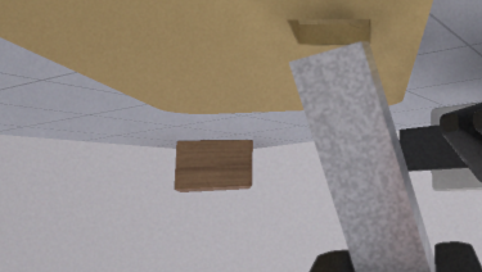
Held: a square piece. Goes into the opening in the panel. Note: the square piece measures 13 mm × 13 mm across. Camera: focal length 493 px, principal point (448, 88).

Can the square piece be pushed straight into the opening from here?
Not yet. Swing the square piece's tail end 16° left and 15° toward the camera, pivoting on its tip. Roll it 9° clockwise, as seen from its tail end. Then guide it straight in.
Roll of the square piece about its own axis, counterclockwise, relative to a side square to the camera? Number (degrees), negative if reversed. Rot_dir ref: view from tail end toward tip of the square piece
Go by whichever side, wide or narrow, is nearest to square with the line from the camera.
10
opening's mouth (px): (332, 33)
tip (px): (331, 51)
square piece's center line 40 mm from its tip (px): (392, 248)
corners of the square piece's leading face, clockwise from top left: (288, 62), (361, 41), (369, 42), (306, 60)
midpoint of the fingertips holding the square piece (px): (395, 252)
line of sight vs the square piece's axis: 88°
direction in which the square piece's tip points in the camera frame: [-0.27, -0.96, -0.10]
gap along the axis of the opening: 0.0035 m
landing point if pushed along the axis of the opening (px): (331, 33)
